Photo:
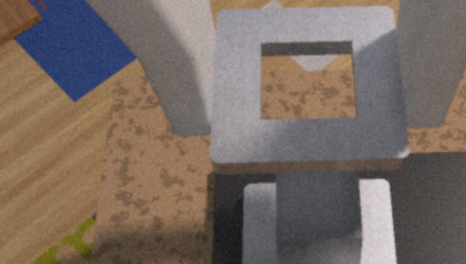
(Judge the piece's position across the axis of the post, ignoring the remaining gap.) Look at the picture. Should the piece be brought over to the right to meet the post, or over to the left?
right
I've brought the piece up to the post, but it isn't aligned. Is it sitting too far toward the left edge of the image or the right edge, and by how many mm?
The left edge, 1.4 mm
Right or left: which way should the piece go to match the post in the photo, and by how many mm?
Right, 1.4 mm
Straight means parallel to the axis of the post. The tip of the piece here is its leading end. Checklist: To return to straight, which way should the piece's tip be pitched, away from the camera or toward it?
The tip should be pitched 2° away from the camera.
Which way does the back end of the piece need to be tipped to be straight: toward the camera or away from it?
The back end needs to be tipped toward the camera.
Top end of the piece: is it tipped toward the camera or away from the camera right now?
away
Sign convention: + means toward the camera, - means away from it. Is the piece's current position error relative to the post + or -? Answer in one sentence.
The error is -.
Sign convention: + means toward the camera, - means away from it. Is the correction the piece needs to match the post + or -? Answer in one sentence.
The correction is +.
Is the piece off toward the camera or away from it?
away
